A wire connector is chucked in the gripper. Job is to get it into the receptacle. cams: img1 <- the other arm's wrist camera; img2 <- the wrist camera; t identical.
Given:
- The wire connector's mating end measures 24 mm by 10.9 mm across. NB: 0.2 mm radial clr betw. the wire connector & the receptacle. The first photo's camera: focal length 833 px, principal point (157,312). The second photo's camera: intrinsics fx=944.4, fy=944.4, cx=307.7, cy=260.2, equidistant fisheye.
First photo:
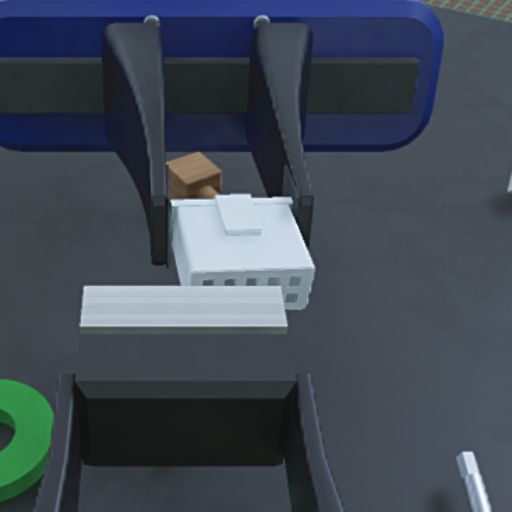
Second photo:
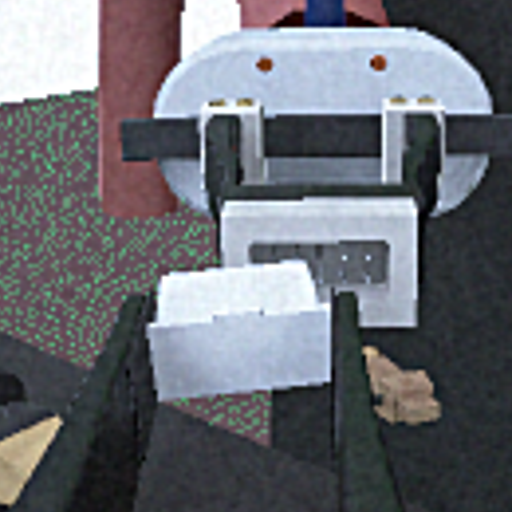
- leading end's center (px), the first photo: (250,291)
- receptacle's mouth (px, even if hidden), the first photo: (181,329)
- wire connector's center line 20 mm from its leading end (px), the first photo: (231,228)
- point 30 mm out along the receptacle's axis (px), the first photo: (178,229)
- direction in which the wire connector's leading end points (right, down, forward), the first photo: [0.12, 0.67, -0.73]
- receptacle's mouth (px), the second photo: (319,272)
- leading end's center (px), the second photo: (236,298)
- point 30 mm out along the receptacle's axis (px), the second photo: (318,341)
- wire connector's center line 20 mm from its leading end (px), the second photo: (241,348)
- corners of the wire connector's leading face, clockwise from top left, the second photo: (159,275), (307,259), (312,321), (168,336)
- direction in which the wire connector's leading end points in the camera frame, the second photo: [-0.10, -0.32, 0.94]
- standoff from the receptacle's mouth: 11.1 mm
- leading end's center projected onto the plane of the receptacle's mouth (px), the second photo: (242,276)
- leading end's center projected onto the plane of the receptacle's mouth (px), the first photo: (255,331)
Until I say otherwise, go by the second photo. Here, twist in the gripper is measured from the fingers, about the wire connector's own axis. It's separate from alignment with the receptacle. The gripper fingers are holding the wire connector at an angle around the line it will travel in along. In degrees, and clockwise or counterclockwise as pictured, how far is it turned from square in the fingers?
3.3 degrees, counterclockwise
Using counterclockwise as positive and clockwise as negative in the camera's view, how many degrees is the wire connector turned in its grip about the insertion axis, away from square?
+3.3°
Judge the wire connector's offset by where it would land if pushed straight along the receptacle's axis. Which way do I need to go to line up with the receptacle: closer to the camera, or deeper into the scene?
Closer to the camera.
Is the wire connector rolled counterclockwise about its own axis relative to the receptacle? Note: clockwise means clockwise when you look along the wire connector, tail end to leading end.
yes
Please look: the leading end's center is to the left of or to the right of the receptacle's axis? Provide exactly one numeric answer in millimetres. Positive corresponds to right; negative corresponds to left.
-13.2
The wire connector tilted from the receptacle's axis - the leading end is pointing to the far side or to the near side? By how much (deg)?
far side, 1.1 degrees
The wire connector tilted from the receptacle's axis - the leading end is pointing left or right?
left
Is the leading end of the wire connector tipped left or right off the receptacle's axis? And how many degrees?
left, 7.0 degrees
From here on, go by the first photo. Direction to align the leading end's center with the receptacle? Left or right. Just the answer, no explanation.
left
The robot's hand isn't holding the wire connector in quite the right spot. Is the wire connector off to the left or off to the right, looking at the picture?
It's off to the right.
